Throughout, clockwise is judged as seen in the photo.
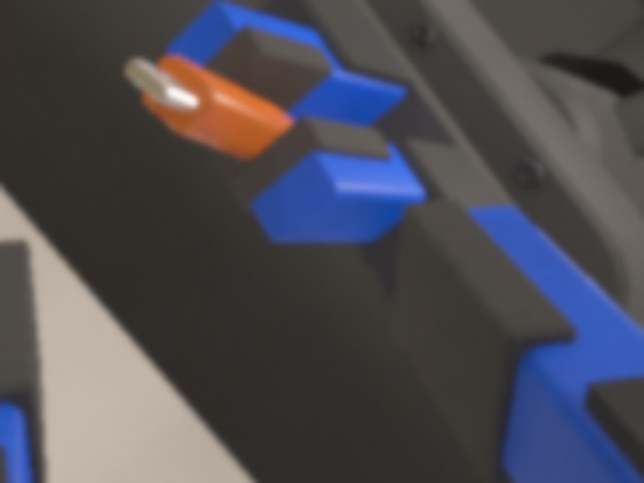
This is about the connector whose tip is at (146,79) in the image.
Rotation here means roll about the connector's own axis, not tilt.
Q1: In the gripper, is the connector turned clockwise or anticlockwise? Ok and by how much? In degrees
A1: Anticlockwise, 19°

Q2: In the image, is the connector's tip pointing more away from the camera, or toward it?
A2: Toward
